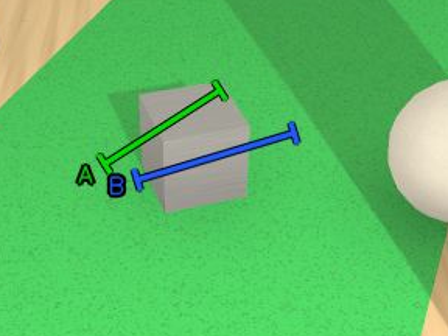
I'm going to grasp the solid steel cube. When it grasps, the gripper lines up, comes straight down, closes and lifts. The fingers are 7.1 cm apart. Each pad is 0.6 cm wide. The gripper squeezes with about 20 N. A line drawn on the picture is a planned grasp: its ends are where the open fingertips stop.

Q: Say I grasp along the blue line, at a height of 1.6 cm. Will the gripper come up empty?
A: No
